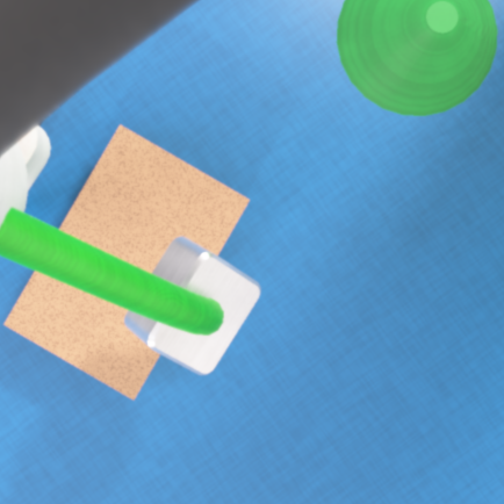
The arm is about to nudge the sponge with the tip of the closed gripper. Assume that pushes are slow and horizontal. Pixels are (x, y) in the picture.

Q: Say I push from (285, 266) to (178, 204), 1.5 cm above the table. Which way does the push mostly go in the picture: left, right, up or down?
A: left

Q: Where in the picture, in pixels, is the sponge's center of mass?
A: (127, 261)

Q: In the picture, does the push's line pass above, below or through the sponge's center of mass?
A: Above it

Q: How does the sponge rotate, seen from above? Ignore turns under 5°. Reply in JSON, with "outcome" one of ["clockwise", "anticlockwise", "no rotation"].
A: {"outcome": "anticlockwise"}
